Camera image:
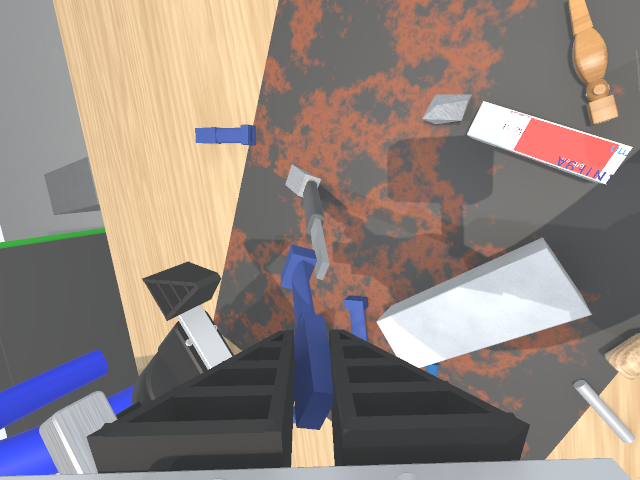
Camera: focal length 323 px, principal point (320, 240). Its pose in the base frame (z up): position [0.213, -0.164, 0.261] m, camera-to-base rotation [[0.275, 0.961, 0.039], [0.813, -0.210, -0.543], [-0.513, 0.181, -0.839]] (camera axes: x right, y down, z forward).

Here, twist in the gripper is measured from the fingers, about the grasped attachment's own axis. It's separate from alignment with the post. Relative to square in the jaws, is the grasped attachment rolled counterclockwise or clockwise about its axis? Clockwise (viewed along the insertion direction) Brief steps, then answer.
Across its leading end, its midline runs from (285, 260) to (309, 265)
Square in the fingers, that would run from (285, 264) to (309, 262)
So it's rolled about 19° clockwise
So: clockwise
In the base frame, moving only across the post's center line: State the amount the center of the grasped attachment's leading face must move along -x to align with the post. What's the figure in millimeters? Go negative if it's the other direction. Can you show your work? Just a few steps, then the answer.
Move right ≈ 12.7 mm, along [0.18, 0.81, -0.56]
Move to the far side ≈ 7.8 mm, along [0.90, -0.37, -0.24]
x: 12.7 × 0.18 + 7.8 × 0.9 = 9.3 mm
So: -9.3
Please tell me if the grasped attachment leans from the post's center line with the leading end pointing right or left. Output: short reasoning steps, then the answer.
Leading end at (297, 263)
50 mm back along its center line: (306, 332)
If it were straight, that would be at (299, 330)
The difference has a component of 7.2 px right
At about 2.7 px/mm, that's 7.2 / 2.7 = 2.7 mm
Its rear end leans asin(2.7 / 50) = 3° that way, so its leading end points left
So: left
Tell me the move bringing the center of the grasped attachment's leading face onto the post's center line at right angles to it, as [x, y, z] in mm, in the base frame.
[9.4, 7.3, -9.0]
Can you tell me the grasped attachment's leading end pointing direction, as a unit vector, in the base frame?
[-0.44, -0.49, -0.76]
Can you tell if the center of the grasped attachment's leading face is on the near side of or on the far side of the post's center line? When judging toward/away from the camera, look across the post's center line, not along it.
near side
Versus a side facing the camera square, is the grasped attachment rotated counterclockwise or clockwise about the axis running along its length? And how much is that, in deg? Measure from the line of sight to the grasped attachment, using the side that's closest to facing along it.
24° clockwise
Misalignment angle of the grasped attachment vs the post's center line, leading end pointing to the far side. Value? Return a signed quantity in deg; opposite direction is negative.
-1
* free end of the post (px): (322, 271)
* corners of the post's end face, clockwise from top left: (322, 261), (329, 263), (322, 280), (315, 278)
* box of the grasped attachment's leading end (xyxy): [280, 244, 315, 281]
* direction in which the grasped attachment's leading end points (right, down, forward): [-0.13, -0.45, 0.88]
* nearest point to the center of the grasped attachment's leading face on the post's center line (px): (323, 273)
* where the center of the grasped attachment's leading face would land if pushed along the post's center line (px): (297, 260)
